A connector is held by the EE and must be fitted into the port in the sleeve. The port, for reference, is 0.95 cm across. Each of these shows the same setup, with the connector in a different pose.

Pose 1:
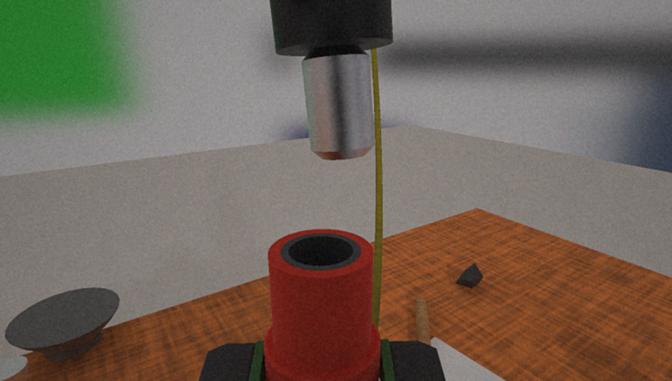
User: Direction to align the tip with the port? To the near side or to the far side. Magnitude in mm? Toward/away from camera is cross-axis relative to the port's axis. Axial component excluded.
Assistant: near side, 1 mm
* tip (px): x=343, y=156

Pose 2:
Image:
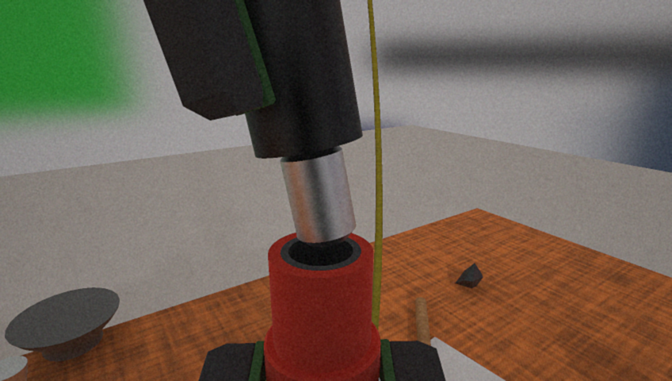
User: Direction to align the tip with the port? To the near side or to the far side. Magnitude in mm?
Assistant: near side, 1 mm
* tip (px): x=328, y=238

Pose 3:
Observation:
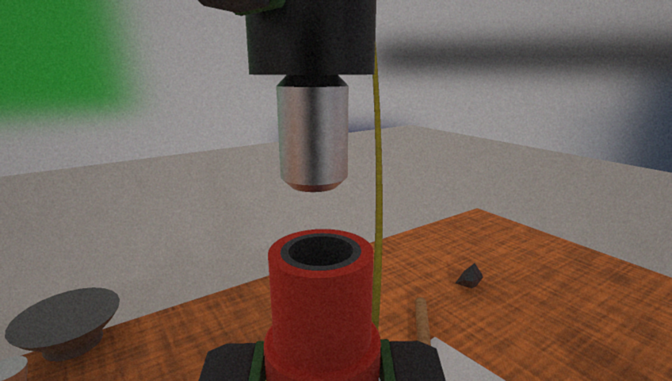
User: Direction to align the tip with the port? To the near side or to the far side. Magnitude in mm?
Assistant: far side, 2 mm
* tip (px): x=314, y=185

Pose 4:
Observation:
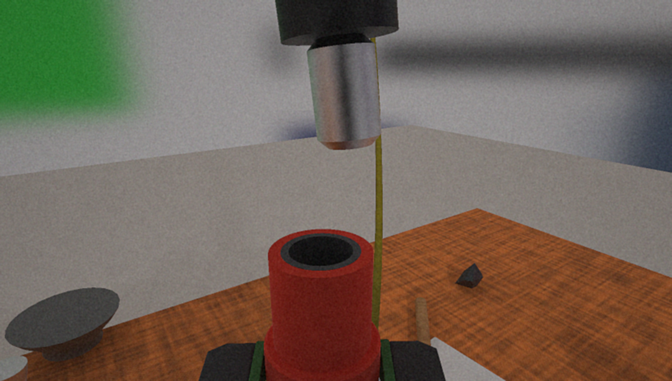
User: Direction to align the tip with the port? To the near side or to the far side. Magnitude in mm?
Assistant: near side, 2 mm
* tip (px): x=350, y=145

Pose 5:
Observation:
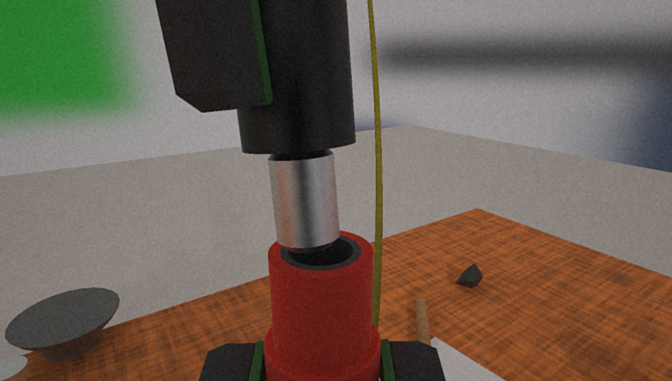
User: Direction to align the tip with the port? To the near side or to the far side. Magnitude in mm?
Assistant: far side, 1 mm
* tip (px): x=309, y=245

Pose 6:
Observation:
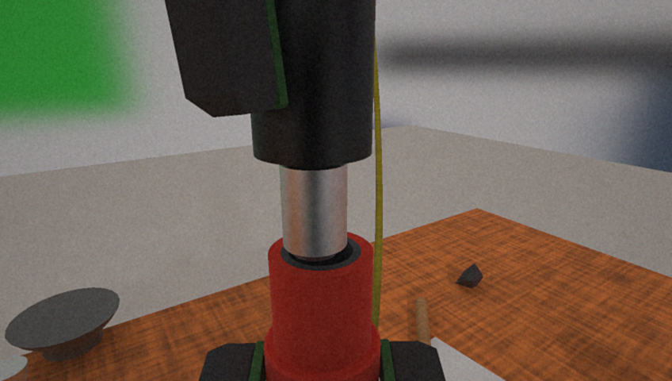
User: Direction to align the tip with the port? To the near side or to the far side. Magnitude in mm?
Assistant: far side, 2 mm
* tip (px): x=315, y=250

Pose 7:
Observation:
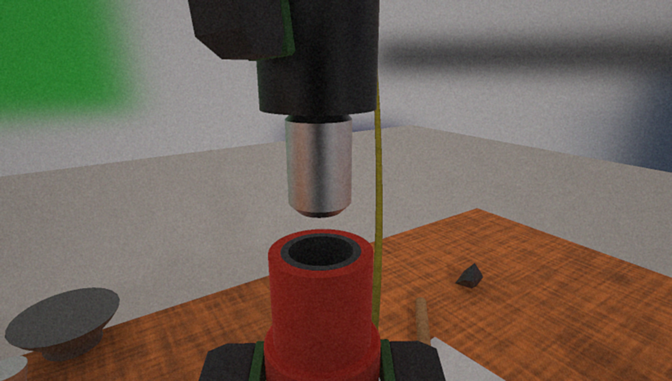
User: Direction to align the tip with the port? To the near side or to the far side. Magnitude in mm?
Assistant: 0 mm
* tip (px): x=320, y=209

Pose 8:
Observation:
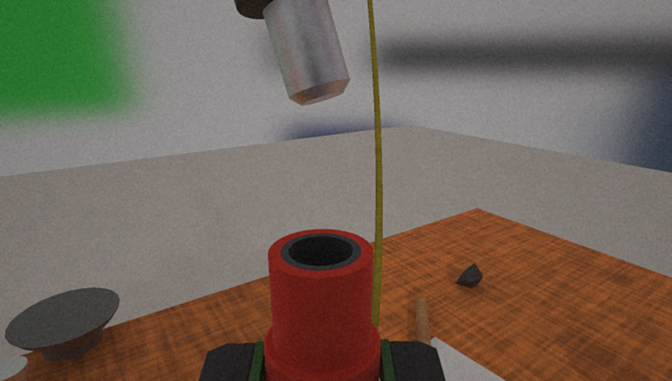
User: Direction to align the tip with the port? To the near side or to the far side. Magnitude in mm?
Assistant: near side, 4 mm
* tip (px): x=322, y=98
